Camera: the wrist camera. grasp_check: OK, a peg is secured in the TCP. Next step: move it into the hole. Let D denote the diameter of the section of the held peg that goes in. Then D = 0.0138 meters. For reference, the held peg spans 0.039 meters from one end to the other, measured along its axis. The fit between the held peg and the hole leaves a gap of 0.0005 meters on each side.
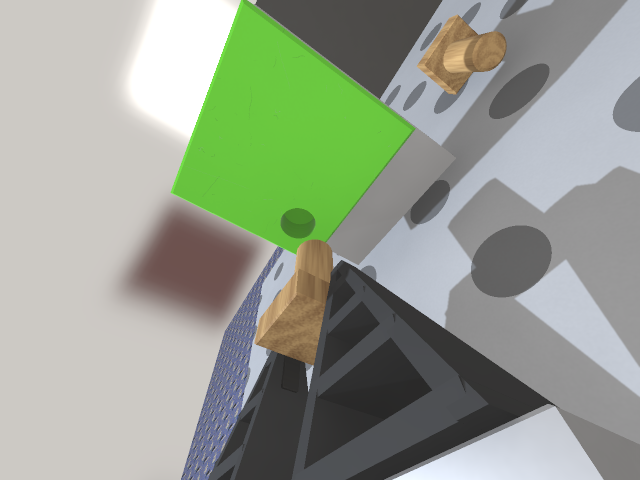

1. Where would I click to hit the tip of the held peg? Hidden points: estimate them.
(314, 252)

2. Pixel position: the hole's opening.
(298, 223)

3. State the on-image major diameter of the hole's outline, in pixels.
35 px

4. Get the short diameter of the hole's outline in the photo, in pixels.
30 px

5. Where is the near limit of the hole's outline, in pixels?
(298, 208)

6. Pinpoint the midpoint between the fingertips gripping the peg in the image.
(315, 300)

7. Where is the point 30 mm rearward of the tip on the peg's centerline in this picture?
(313, 311)

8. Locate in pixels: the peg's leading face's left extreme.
(299, 251)

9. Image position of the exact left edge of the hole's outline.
(280, 222)

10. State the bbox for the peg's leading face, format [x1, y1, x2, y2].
[300, 240, 329, 263]

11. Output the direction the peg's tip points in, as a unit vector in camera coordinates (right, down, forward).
[0.00, -0.56, 0.83]

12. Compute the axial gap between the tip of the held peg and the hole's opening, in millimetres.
14 mm

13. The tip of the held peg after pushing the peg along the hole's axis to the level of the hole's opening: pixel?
(315, 232)

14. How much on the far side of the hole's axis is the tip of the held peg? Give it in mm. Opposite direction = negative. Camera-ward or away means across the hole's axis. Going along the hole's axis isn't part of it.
4

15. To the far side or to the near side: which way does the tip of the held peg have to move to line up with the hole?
Near side

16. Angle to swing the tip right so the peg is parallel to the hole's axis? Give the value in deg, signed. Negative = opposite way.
0

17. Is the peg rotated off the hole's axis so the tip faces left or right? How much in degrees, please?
0°

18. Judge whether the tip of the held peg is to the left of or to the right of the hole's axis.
Right

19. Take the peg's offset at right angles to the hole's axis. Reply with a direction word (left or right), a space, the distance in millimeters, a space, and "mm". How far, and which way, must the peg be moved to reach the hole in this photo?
left 8 mm

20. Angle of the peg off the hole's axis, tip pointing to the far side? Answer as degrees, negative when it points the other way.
0
